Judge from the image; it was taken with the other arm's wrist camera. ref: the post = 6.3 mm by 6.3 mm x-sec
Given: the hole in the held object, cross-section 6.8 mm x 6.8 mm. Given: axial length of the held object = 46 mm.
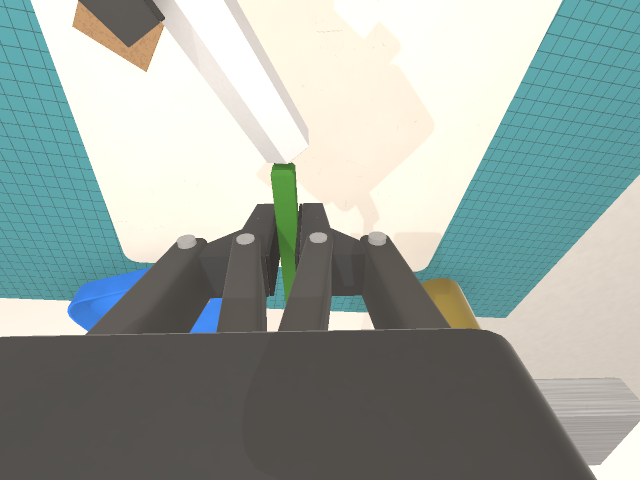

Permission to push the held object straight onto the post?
Not yet. Tilt the held object's tail end 25 degrees right and 13 degrees to the far side, pivoting on its leading end. Roll it 2 degrees counterclockwise, as seen from its tail end. Shift the held object 2 mm left. Then push it straight on.
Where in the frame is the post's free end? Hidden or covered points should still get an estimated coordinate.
[282, 166]
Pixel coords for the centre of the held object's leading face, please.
[288, 146]
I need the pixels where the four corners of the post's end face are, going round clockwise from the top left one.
[274, 162], [293, 161], [292, 170], [272, 171]
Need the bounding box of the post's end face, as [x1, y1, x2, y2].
[272, 161, 293, 171]
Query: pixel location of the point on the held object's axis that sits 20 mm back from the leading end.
[243, 77]
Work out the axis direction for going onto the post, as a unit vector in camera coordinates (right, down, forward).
[0.01, 0.77, 0.63]
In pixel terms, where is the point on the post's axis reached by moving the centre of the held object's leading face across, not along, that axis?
[281, 147]
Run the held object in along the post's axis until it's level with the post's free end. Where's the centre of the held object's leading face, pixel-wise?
[289, 166]
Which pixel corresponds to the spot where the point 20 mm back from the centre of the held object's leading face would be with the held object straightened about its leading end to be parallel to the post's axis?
[281, 60]
